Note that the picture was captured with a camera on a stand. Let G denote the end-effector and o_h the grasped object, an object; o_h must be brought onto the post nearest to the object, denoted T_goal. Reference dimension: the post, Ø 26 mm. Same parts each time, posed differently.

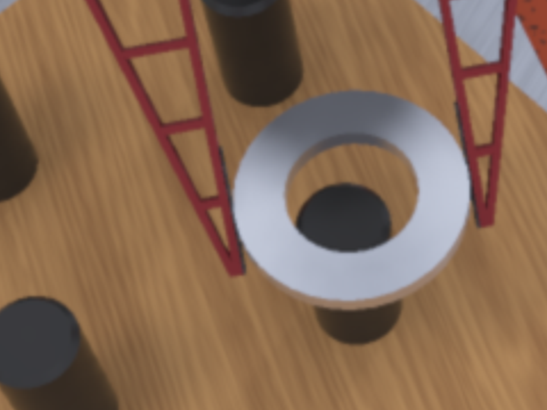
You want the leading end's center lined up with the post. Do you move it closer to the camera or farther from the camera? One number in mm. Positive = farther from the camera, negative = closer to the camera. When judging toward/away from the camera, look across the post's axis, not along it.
-2
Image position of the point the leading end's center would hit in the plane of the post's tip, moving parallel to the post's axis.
(355, 211)
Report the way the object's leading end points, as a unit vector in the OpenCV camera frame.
[0.01, 0.50, 0.86]

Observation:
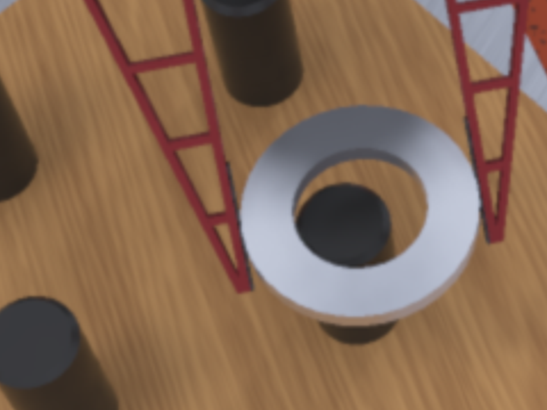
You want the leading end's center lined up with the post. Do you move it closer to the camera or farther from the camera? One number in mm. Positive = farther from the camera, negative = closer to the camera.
+4
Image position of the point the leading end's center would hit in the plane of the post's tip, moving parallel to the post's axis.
(364, 230)
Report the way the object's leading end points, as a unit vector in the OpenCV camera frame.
[0.01, 0.52, 0.86]

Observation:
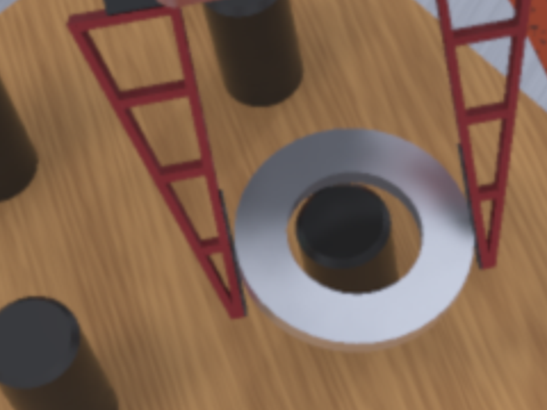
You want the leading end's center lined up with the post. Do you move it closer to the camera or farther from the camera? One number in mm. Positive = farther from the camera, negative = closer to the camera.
+10
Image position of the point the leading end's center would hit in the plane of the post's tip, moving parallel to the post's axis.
(355, 252)
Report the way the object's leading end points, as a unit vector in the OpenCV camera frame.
[-0.15, 0.51, 0.85]

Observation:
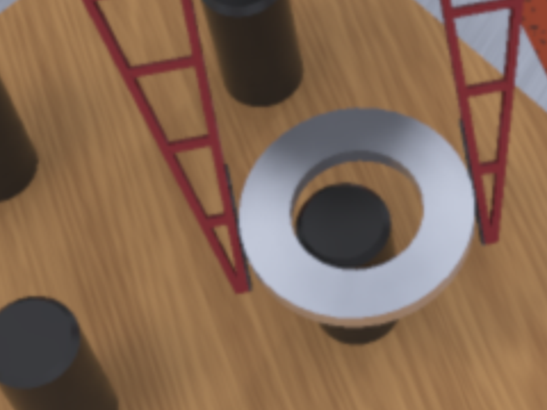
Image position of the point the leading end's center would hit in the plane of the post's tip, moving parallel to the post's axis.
(359, 221)
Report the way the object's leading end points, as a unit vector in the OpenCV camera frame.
[0.01, 0.50, 0.86]

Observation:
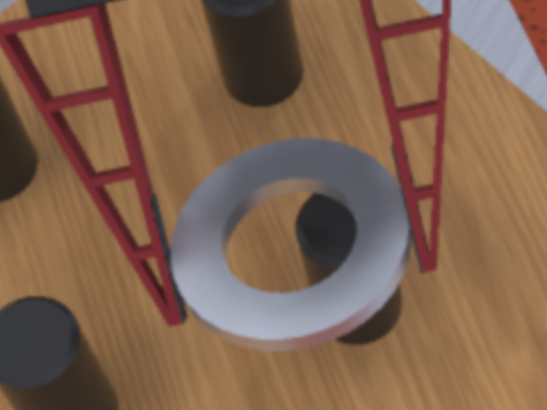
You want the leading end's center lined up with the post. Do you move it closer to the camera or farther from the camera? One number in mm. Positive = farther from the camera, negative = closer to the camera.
+9
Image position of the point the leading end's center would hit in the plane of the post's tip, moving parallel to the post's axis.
(297, 262)
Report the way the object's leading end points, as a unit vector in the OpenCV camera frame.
[0.11, 0.61, 0.78]

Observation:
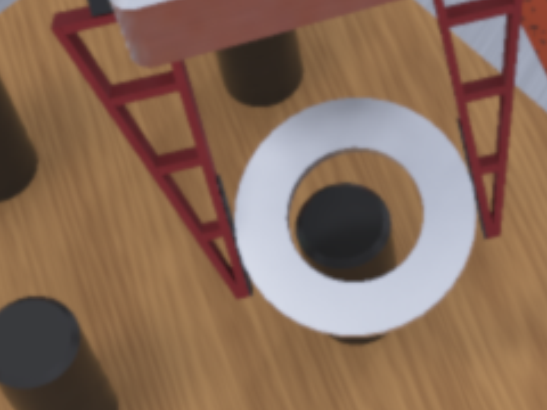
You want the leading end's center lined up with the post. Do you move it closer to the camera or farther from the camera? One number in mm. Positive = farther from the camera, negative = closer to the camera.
+5
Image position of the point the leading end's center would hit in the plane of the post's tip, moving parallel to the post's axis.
(360, 236)
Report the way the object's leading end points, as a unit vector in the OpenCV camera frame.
[0.01, 0.24, 0.97]

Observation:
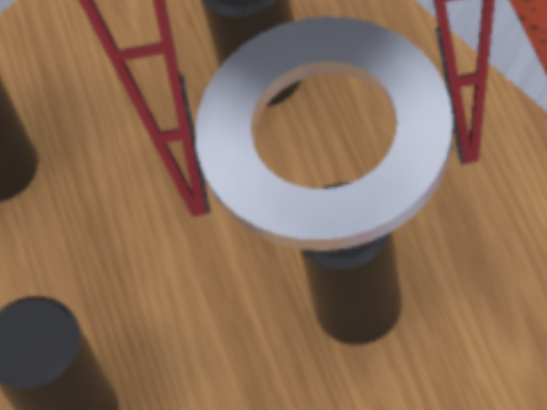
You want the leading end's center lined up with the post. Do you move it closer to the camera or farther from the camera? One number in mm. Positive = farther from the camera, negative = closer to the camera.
0
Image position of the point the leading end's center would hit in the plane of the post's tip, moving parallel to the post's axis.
(342, 221)
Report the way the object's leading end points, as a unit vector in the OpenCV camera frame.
[0.01, 0.50, 0.86]

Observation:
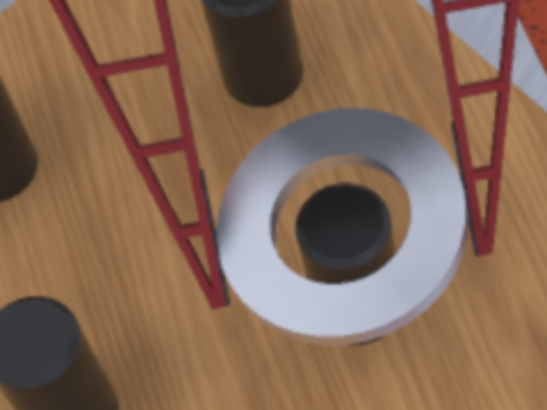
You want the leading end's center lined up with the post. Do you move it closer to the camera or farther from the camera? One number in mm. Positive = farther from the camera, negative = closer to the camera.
+17
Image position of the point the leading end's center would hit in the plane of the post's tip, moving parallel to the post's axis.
(354, 277)
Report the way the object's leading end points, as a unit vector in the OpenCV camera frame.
[0.12, 0.48, 0.87]
